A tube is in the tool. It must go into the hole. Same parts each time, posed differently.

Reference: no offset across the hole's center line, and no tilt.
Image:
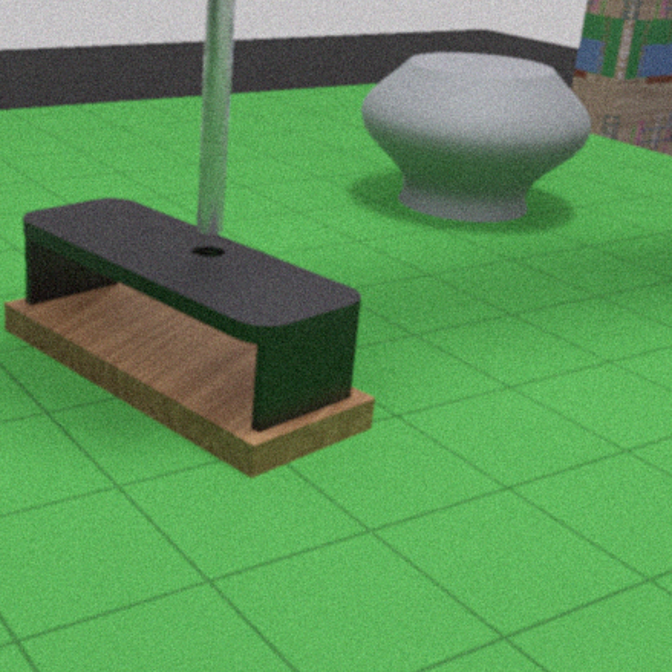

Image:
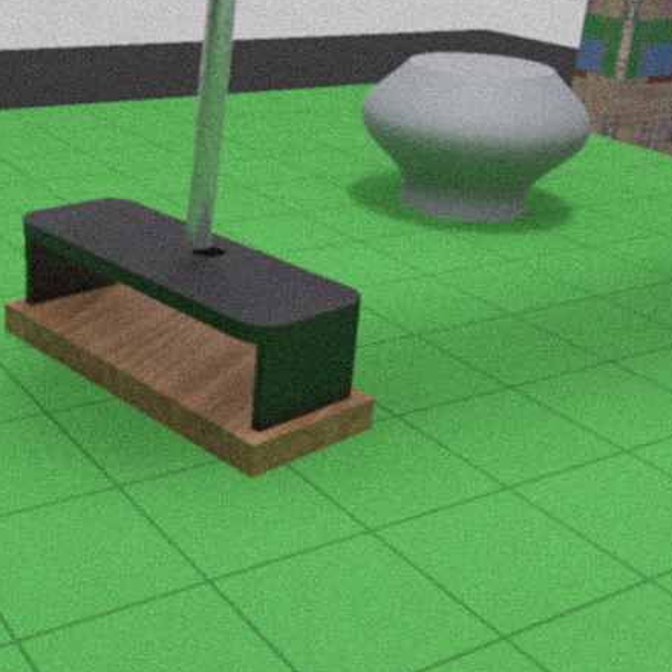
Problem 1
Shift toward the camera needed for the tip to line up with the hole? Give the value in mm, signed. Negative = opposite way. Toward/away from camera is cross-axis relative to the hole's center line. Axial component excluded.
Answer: -3
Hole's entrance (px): (208,251)

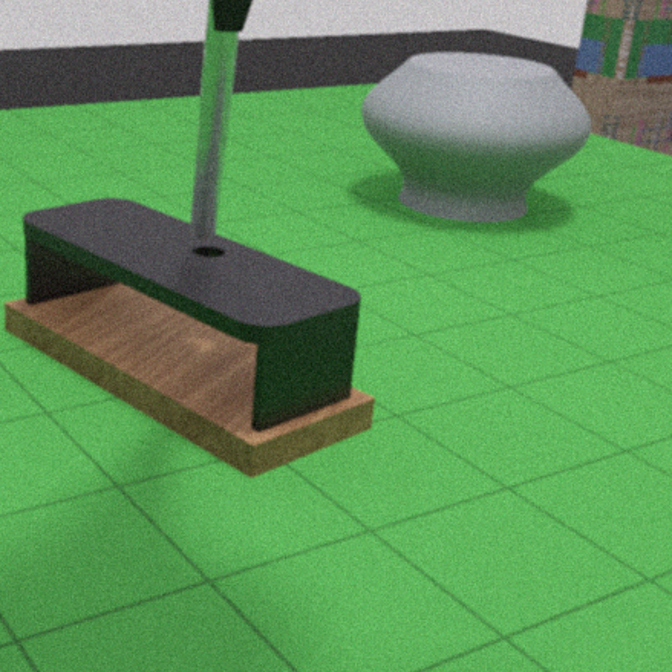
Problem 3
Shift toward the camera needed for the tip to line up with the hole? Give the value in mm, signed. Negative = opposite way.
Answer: 0
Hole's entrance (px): (208,251)

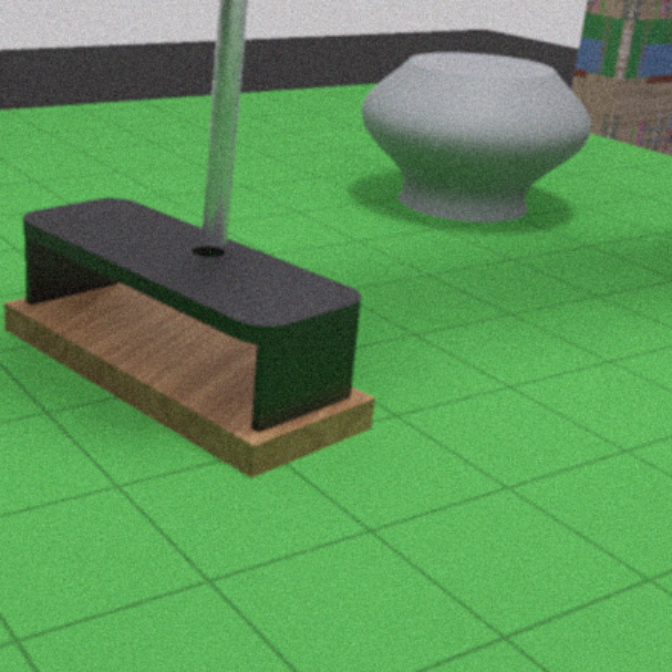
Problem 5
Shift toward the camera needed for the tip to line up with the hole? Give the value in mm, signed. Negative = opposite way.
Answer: 4
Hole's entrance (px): (208,251)
